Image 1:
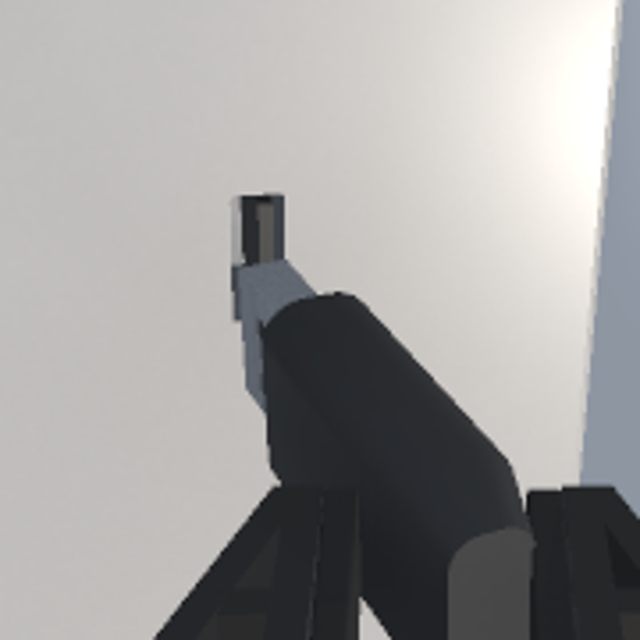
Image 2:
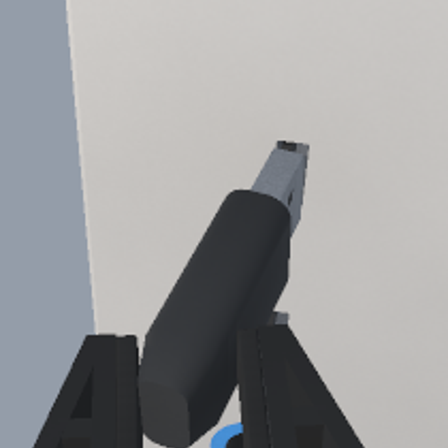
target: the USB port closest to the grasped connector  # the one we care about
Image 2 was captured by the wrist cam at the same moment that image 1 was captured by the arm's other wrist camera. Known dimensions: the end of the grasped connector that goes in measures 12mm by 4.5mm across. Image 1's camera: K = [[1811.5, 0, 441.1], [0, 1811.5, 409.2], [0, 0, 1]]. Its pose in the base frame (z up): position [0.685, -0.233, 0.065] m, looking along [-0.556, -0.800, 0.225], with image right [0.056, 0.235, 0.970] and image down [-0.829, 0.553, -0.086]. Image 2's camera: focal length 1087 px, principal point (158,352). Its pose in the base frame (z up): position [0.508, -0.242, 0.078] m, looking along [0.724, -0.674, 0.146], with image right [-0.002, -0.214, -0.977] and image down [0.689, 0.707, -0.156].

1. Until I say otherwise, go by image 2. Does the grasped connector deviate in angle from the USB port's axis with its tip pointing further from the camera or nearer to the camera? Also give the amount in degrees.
Nearer, 0.8 degrees
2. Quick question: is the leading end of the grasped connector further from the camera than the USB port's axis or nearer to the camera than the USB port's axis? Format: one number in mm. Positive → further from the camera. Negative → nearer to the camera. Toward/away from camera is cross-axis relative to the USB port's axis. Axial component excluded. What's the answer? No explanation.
-4
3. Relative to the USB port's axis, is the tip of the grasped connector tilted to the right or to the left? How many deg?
Right, 11.2 degrees
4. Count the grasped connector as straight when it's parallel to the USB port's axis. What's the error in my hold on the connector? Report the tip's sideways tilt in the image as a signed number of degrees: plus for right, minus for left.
11.2°
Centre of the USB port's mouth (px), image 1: (257,259)
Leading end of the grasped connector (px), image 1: (265,324)
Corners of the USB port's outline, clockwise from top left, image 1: (230,196), (284,193), (284,318), (232,322)
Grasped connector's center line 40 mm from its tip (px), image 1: (465,572)
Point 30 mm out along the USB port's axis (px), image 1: (319,428)
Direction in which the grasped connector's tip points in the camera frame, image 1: [-0.42, -0.47, 0.78]
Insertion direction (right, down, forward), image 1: [-0.24, -0.49, 0.84]
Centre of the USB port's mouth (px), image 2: (289,174)
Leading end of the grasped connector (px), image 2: (287,183)
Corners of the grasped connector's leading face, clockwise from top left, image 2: (273,146), (305,153), (301,219), (271,211)
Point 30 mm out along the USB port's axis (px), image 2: (257,326)
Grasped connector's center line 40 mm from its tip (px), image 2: (177,390)
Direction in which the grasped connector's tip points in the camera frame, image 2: [0.40, -0.71, 0.58]
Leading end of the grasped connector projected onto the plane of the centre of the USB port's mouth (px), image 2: (293,156)
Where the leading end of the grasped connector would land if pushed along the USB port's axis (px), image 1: (255,294)
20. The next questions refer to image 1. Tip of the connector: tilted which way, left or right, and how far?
10.7° to the left
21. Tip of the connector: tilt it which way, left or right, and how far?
10.7° to the right
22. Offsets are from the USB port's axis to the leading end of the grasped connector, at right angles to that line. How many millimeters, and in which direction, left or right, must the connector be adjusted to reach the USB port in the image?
1 mm, right
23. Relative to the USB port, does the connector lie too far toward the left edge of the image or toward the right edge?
It lies too far toward the left edge.
